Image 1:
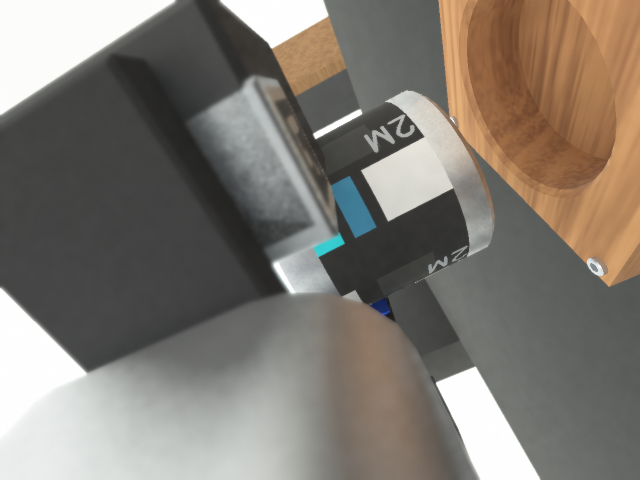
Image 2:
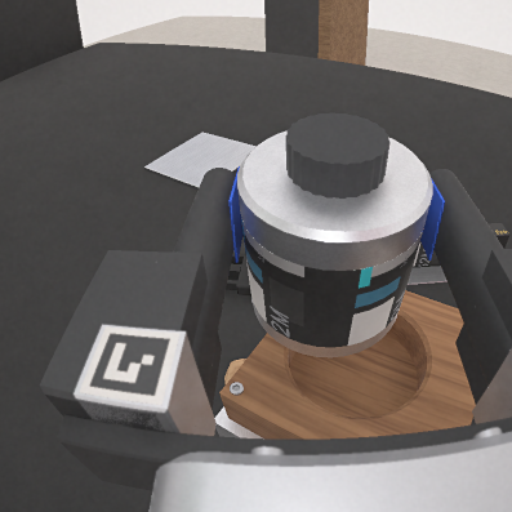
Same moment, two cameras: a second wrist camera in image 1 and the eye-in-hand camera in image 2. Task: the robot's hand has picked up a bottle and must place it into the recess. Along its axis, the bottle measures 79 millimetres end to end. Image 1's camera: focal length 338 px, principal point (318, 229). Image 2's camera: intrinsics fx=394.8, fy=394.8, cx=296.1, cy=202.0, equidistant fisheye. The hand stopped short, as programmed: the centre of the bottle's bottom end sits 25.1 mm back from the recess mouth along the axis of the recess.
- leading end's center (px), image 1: (442, 170)
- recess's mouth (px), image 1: (518, 97)
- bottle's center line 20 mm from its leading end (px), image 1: (394, 195)
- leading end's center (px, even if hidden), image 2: (326, 295)
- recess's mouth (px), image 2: (359, 351)
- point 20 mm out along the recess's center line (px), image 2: (364, 326)
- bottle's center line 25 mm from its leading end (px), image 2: (329, 256)
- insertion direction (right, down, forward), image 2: [0.00, 0.82, 0.58]
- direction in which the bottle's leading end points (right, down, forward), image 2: [0.00, 0.78, 0.63]
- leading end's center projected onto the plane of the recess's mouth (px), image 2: (323, 329)
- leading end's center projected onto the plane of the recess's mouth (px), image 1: (506, 139)
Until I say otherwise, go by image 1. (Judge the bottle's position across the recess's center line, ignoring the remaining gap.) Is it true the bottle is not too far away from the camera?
No
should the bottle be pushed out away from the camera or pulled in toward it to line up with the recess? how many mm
pulled in toward the camera, 18.0 mm
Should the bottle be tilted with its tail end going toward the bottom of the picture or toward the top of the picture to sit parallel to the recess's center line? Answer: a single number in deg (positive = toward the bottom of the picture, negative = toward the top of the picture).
-1
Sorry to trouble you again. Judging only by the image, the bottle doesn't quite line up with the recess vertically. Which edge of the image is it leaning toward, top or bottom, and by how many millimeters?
Bottom, 10.8 mm
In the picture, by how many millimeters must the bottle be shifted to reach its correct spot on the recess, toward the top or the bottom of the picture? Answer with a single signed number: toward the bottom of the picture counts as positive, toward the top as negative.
-10.8 mm
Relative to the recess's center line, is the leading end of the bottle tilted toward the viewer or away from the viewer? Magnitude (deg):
3° away
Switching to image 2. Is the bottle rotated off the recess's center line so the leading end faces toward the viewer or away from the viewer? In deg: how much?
4° away
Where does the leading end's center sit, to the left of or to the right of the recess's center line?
left
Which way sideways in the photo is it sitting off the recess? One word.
left
